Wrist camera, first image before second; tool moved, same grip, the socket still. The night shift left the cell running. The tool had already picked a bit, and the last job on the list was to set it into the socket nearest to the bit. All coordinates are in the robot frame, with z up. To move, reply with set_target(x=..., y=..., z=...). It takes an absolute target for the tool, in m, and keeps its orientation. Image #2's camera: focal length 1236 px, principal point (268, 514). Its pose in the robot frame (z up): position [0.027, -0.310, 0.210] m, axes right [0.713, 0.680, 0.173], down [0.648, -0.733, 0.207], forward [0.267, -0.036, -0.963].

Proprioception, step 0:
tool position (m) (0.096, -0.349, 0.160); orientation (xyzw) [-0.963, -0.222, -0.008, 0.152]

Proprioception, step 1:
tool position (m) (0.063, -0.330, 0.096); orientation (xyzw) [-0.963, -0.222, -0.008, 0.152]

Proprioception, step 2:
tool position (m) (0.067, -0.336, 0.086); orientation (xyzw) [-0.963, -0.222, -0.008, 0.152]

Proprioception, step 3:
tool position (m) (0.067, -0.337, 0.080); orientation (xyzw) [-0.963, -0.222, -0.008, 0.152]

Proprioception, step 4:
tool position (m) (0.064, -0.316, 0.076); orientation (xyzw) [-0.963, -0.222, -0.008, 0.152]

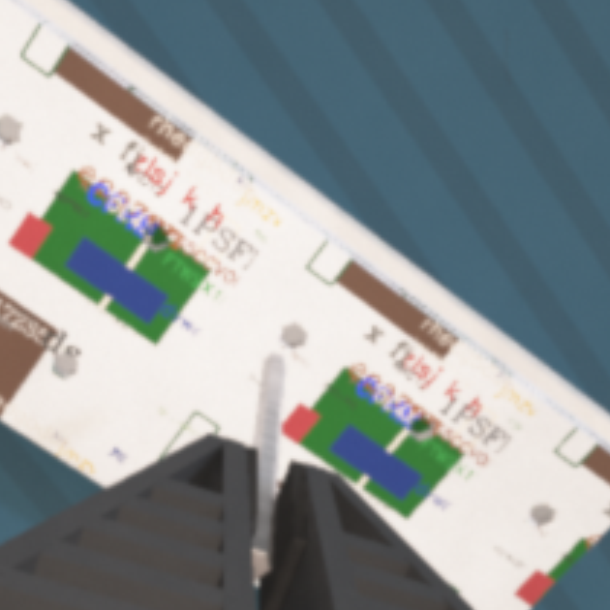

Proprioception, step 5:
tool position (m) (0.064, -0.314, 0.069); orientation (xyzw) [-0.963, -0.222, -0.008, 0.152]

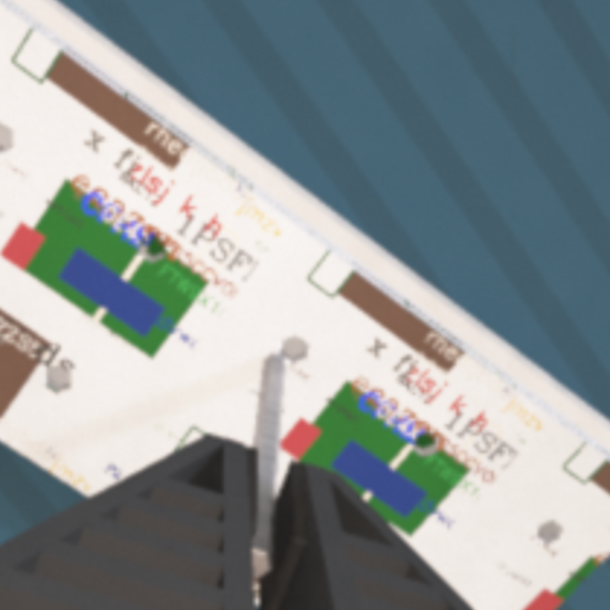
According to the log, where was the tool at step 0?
(0.096, -0.349, 0.160)
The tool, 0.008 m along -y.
set_target(x=0.064, y=-0.322, z=0.069)
